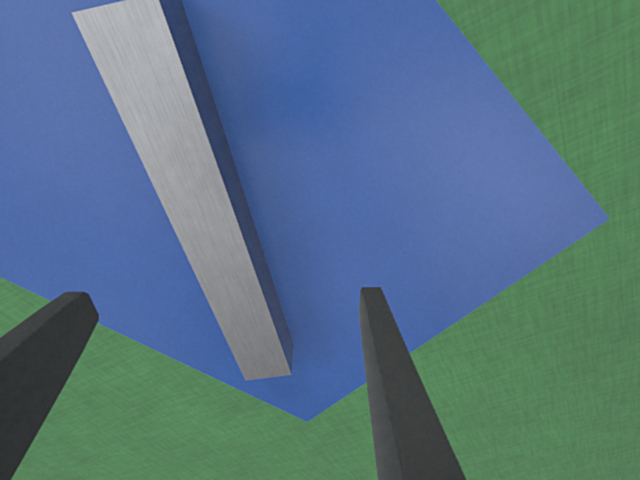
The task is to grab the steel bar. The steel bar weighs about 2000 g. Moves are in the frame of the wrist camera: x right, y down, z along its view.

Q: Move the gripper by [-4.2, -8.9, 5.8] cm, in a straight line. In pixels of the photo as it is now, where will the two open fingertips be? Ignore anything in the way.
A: [85, 104] and [262, 102]

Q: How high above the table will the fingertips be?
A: 1.4 cm

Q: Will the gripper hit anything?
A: No.

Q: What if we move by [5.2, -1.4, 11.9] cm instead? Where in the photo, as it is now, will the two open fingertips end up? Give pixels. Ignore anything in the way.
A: [285, 251] and [416, 249]

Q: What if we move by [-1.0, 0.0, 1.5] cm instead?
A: [92, 297] and [328, 294]

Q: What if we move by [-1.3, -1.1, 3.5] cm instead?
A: [115, 265] and [319, 261]
